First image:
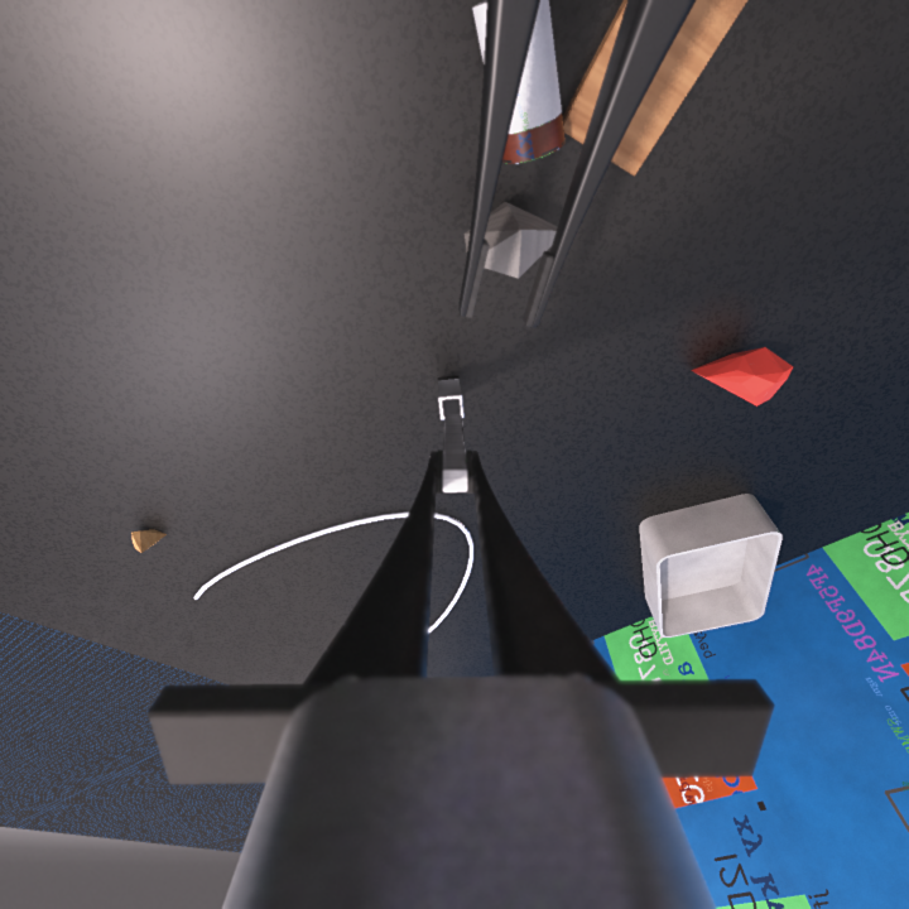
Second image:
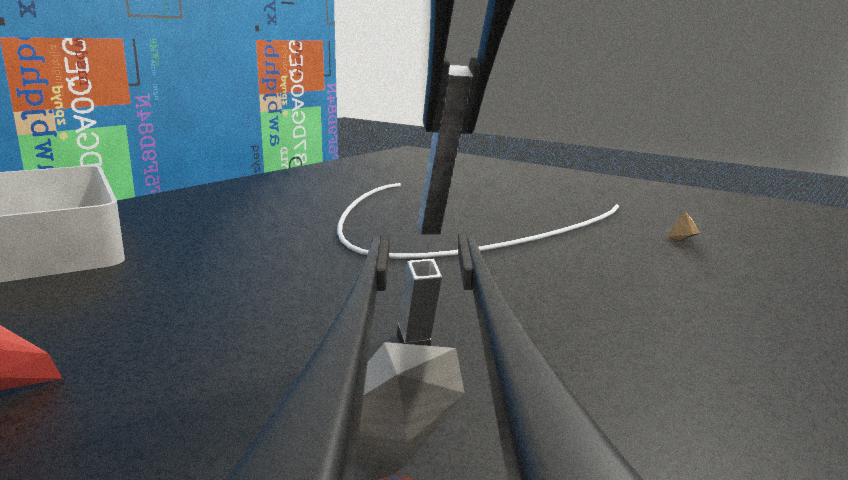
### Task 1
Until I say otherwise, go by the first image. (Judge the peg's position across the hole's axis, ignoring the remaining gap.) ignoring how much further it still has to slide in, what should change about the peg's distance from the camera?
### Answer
make it closer
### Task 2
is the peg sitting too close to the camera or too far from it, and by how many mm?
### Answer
too far from the camera, 2 mm
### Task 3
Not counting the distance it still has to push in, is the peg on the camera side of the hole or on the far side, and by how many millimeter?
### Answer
On the far side, 2 mm.
